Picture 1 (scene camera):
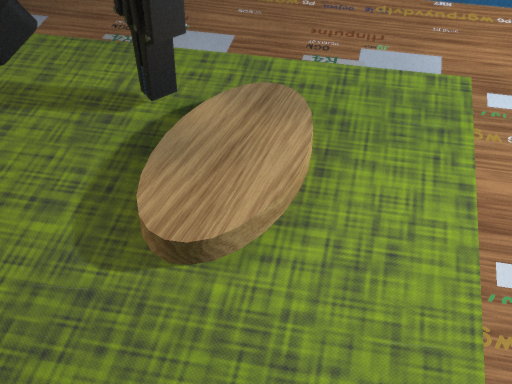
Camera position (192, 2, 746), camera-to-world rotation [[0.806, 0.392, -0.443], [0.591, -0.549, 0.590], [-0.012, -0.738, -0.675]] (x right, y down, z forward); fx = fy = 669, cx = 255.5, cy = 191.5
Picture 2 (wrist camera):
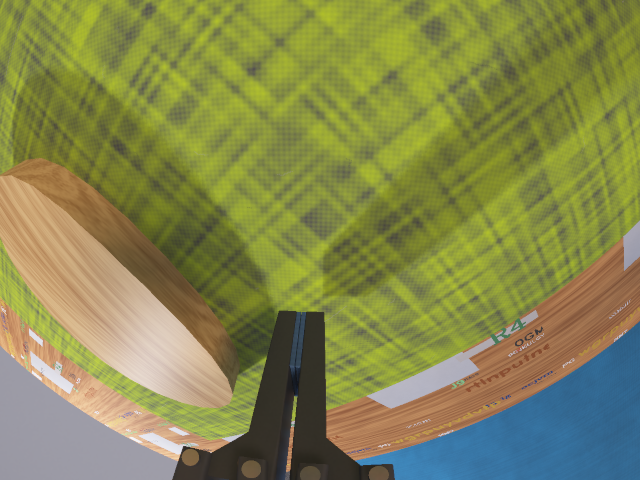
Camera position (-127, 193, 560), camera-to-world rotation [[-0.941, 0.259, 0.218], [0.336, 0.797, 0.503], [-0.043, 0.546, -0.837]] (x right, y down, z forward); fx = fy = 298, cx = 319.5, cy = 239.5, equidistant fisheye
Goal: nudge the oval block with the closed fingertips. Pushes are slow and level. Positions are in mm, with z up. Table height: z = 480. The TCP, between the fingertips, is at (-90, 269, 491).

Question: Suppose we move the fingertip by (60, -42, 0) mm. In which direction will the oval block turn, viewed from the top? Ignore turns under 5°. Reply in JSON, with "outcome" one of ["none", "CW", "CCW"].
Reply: {"outcome": "CCW"}
